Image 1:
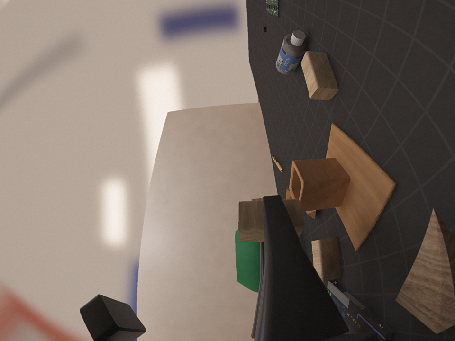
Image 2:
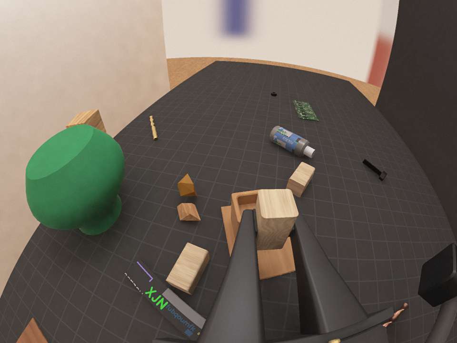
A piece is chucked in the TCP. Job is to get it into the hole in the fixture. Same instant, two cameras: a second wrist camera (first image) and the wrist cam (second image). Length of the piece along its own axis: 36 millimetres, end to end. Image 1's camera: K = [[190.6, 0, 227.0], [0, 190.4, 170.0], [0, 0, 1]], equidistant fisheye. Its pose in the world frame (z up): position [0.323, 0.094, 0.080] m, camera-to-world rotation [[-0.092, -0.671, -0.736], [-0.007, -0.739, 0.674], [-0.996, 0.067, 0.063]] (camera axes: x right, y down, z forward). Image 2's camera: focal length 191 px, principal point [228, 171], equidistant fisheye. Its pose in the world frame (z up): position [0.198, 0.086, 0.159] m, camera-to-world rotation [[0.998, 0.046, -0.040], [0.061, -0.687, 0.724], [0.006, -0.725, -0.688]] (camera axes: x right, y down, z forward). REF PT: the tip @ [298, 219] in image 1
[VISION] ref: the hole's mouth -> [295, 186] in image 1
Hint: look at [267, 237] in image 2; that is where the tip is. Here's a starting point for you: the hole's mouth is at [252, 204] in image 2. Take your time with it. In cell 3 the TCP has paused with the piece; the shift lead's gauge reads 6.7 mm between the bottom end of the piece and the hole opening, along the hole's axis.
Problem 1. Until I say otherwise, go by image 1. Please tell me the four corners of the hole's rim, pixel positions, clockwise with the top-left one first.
[293, 166], [301, 183], [297, 206], [290, 187]
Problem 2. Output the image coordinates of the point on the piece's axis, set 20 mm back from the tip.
[265, 221]
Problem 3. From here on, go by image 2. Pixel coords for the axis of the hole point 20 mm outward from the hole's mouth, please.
[255, 187]
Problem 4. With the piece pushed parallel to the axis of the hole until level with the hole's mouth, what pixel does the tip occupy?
[265, 241]
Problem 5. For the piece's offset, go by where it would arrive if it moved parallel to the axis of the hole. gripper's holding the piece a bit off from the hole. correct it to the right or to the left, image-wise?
to the left
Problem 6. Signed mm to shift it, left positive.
16 mm
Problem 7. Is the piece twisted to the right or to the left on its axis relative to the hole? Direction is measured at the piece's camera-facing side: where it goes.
Left
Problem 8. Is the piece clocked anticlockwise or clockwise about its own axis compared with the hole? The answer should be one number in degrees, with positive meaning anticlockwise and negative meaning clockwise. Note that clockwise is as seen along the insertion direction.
-9
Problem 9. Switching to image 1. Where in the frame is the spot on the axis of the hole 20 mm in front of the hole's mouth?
[269, 188]
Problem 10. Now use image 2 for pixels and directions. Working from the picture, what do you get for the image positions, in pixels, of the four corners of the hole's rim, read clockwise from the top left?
[236, 196], [261, 192], [268, 213], [242, 217]
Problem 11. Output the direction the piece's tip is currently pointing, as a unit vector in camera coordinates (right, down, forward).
[0.00, 0.76, 0.65]
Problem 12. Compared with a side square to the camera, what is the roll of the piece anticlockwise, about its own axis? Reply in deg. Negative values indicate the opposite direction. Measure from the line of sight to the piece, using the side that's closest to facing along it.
23
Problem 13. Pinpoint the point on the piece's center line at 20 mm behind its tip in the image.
[272, 219]
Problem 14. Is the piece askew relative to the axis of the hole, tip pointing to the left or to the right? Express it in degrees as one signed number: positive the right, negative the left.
1
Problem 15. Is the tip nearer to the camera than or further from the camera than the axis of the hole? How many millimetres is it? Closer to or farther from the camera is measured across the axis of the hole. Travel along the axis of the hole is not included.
29 mm nearer
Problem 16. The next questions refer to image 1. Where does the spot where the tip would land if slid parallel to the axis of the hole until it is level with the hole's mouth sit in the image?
[308, 218]
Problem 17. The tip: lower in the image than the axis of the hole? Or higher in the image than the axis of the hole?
Lower
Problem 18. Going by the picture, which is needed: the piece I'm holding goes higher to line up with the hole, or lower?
higher
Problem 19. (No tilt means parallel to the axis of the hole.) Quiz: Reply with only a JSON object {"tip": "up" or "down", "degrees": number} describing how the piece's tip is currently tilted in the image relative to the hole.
{"tip": "down", "degrees": 2}
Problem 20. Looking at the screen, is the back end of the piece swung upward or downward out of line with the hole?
upward
